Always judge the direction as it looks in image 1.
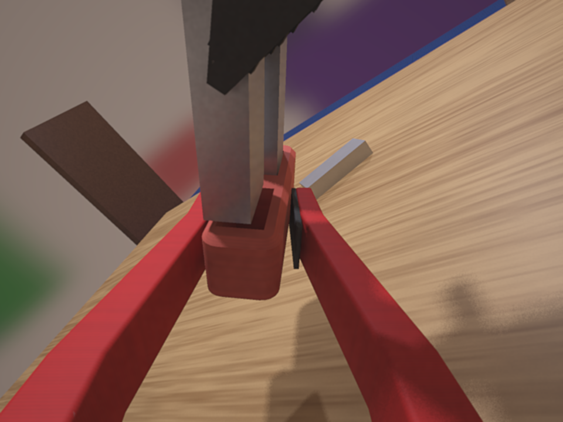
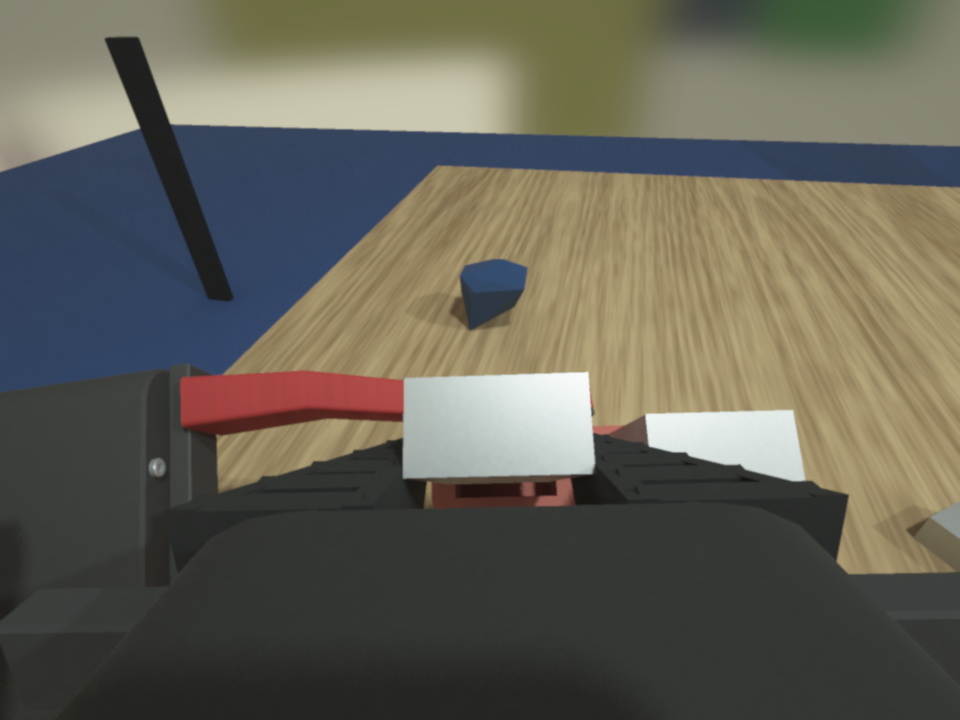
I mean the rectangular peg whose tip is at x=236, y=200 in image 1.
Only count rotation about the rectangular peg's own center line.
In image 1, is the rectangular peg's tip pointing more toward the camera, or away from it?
Away
